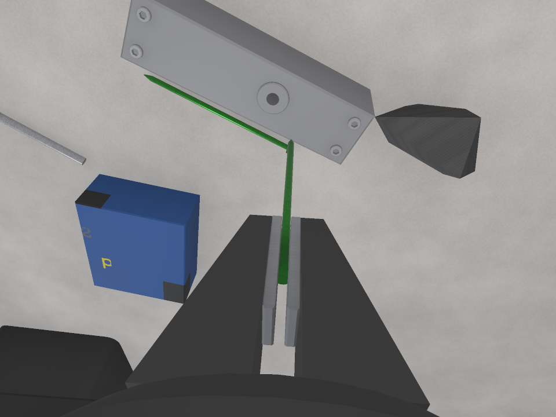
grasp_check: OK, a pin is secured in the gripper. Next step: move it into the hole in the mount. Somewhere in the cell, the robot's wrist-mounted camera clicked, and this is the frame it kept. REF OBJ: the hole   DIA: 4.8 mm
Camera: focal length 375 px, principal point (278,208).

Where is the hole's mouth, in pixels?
(272,99)

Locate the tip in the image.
(291,139)

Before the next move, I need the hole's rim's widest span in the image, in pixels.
13 px

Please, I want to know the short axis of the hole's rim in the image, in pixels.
12 px

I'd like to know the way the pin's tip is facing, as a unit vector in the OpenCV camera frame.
[0.05, -0.59, 0.80]

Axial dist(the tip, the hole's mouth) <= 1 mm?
yes

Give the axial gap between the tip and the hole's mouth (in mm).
0.2 mm

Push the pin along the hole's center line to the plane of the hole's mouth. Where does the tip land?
(291,139)

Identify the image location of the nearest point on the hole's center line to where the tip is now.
(272,99)

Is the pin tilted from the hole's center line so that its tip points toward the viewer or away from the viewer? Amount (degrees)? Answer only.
away, 3 deg

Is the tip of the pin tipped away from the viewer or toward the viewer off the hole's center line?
away

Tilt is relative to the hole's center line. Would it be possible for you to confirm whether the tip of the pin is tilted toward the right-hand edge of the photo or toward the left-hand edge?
It is tilted toward the left-hand edge.

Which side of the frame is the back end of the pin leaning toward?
Right

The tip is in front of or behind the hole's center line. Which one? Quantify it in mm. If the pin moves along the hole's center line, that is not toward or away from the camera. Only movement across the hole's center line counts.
behind, 14.1 mm

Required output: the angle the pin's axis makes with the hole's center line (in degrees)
5 deg
